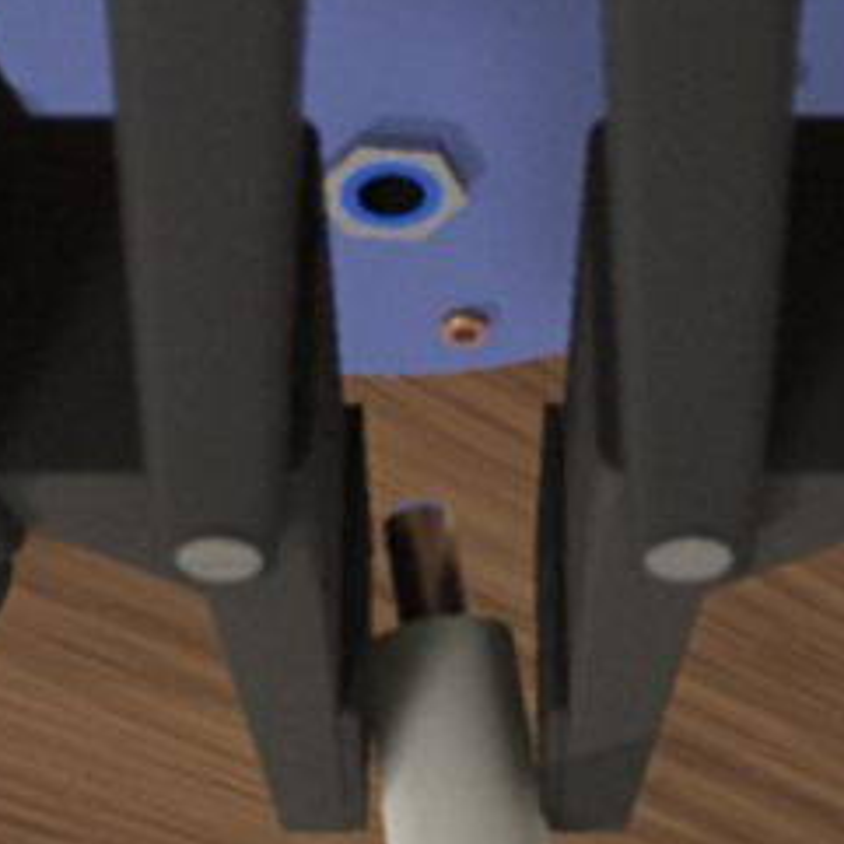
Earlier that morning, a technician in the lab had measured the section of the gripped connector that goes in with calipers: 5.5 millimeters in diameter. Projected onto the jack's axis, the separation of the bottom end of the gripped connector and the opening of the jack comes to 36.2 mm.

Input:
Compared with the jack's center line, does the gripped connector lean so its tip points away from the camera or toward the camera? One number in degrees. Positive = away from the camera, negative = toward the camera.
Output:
-8
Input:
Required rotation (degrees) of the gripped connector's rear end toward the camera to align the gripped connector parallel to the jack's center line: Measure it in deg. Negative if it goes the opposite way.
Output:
8
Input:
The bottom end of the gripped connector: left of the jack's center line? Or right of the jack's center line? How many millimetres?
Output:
right, 1.5 mm
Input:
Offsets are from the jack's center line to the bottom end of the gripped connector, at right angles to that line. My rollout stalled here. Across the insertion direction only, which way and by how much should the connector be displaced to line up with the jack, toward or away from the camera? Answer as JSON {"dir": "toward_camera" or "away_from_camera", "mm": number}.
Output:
{"dir": "away_from_camera", "mm": 7.2}
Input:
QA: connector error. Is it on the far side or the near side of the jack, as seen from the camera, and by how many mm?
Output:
Near side, 7.2 mm
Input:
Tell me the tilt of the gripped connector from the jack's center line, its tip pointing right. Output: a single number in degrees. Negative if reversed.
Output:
-7
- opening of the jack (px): (391, 195)
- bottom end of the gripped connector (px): (416, 510)
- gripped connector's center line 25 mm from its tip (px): (465, 823)
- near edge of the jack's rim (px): (390, 171)
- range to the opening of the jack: 20.1 cm
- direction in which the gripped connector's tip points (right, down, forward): [-0.15, -0.94, 0.32]
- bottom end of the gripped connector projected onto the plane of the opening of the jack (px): (407, 139)
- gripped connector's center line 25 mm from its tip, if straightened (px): (423, 810)
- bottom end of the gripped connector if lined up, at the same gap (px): (397, 558)
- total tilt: 11°
